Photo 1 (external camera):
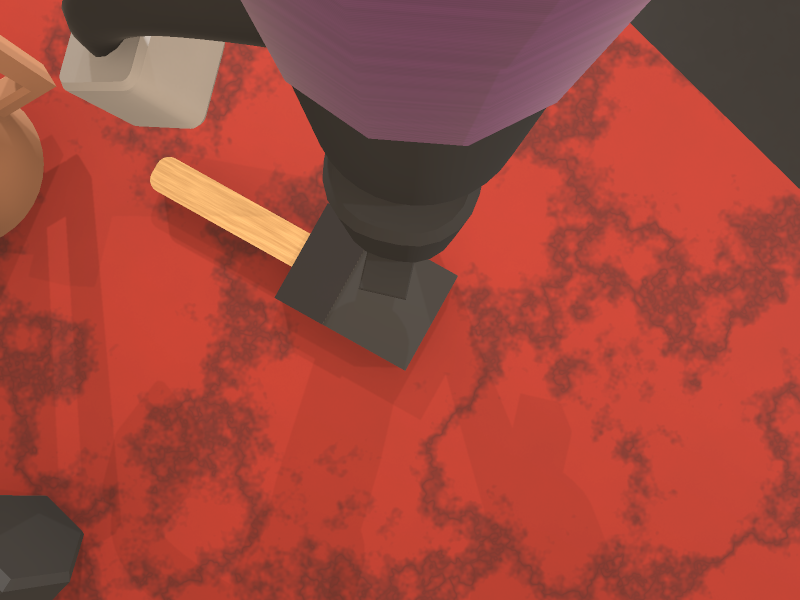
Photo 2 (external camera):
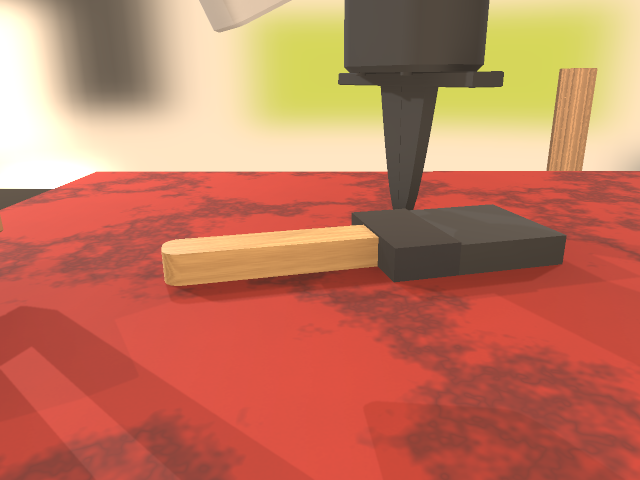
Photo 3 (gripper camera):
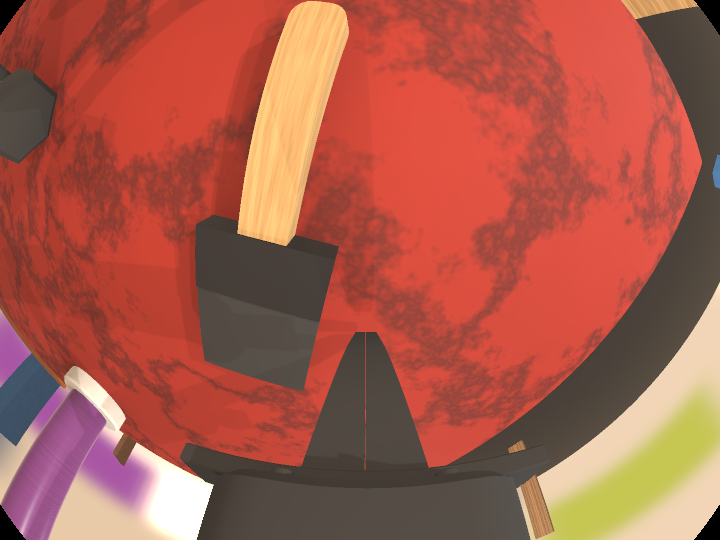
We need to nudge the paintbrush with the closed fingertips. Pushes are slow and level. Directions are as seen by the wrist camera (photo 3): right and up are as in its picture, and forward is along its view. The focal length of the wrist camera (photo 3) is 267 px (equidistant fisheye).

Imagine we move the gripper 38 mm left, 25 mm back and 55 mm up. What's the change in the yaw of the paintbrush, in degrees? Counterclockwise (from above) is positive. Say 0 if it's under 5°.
23
